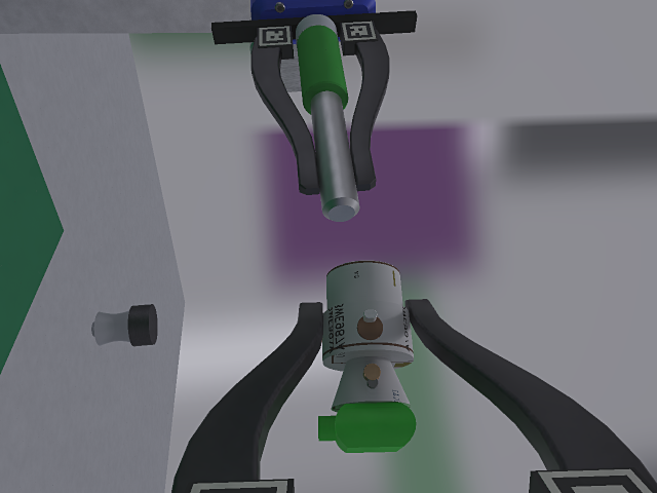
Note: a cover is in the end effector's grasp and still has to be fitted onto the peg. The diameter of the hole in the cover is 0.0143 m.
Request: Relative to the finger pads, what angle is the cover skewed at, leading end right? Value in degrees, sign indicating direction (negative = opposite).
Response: 0

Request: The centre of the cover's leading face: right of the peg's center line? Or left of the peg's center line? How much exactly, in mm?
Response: right, 4.3 mm

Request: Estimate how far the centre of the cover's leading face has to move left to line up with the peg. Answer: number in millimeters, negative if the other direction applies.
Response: 4.3

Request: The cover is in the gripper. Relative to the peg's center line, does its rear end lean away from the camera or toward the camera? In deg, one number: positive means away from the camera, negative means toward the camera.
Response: 6

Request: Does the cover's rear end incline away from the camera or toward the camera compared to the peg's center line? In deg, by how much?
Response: away, 6 deg

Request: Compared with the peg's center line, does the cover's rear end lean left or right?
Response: left

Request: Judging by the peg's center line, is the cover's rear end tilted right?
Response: no

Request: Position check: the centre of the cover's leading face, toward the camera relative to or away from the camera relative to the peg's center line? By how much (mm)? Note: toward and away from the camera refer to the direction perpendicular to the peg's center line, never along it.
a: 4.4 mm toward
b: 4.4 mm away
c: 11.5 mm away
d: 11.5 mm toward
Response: b

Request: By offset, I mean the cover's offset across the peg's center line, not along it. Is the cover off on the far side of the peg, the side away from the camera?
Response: Yes

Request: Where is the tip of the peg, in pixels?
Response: [341, 213]

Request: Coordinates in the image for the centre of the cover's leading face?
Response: [362, 275]

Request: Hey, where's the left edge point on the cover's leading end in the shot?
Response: [326, 278]

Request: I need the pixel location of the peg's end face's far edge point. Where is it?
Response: [342, 221]

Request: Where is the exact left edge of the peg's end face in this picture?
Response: [328, 215]

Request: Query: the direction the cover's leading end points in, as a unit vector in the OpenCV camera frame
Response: [-0.02, -0.89, 0.46]

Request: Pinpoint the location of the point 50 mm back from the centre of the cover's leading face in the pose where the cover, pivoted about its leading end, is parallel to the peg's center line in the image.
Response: [386, 423]

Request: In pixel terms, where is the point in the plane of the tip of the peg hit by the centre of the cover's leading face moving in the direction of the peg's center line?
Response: [353, 219]
